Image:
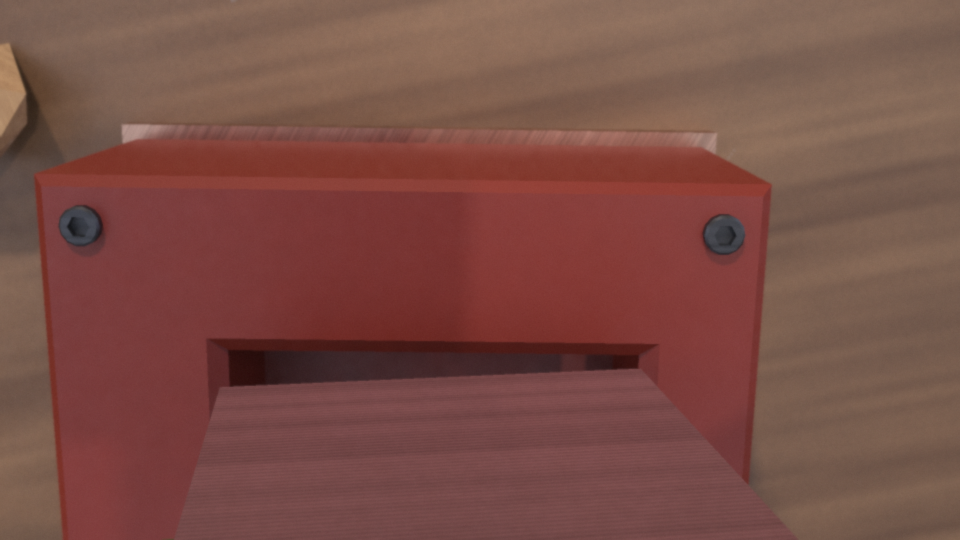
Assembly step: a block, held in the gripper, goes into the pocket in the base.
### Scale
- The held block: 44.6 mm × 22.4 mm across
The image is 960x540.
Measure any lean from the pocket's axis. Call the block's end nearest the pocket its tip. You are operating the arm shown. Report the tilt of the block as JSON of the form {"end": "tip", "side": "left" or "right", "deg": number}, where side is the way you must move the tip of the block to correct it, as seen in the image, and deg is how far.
{"end": "tip", "side": "right", "deg": 7}
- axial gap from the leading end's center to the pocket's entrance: 11 mm
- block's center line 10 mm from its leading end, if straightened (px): (433,517)
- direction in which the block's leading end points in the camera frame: [-0.14, -0.22, 0.97]
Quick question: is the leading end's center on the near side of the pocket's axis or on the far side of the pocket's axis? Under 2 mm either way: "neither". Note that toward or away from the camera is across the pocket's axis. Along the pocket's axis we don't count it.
near side
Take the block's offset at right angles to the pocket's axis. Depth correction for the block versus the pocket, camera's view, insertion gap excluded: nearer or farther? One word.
farther
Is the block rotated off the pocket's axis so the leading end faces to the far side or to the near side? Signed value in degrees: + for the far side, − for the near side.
1
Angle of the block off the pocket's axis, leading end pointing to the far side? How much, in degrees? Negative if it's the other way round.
1
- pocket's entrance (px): (432,463)
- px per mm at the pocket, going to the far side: 7.9
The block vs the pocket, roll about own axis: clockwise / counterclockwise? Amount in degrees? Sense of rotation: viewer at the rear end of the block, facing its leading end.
counterclockwise, 1°
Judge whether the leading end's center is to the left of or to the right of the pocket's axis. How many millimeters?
right, 1 mm
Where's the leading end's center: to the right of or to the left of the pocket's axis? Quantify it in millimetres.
right, 1 mm
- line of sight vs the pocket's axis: 23°
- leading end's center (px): (436,475)
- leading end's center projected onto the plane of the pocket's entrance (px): (439,437)
